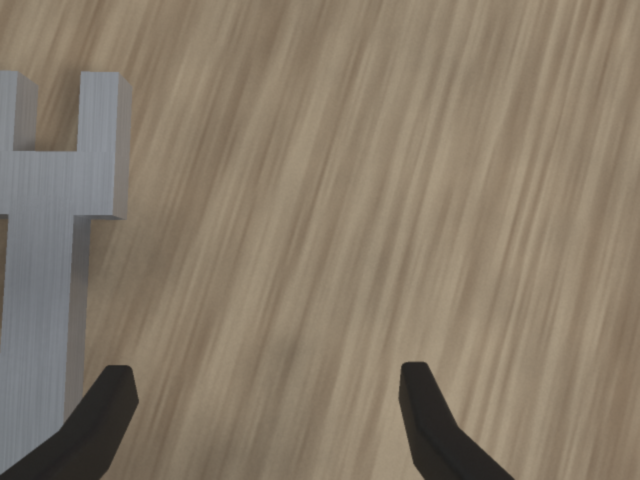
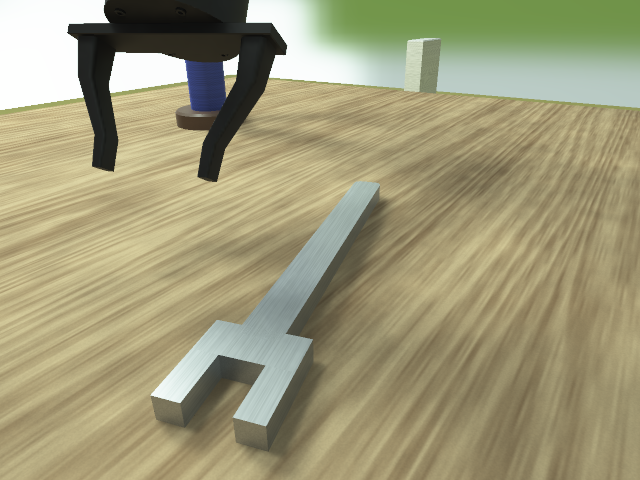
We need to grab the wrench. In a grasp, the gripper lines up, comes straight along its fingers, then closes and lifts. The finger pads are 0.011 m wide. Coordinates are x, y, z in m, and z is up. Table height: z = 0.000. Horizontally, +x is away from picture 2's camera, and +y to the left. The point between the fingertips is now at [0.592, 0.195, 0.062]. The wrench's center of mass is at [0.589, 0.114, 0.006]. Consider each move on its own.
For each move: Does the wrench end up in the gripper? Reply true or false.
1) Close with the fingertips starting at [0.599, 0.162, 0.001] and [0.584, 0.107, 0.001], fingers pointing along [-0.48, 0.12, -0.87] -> false
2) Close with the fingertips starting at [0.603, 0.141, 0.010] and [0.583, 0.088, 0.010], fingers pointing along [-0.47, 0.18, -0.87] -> true
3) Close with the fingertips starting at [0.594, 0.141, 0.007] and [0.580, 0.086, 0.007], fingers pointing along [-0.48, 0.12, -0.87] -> true
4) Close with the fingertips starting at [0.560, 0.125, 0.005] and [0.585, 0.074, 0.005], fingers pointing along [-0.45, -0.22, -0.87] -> false
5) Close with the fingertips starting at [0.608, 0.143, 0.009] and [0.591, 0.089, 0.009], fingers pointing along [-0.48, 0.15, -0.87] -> true
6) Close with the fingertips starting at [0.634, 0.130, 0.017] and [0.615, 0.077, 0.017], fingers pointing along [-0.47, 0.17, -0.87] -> false
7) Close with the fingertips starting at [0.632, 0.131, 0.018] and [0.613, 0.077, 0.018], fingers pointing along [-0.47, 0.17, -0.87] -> false
